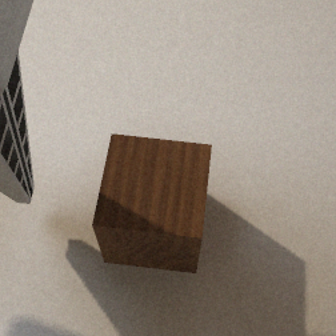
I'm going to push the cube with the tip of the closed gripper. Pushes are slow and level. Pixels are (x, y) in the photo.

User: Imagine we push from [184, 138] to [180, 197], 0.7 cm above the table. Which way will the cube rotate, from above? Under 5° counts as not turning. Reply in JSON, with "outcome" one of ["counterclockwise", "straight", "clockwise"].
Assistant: {"outcome": "clockwise"}
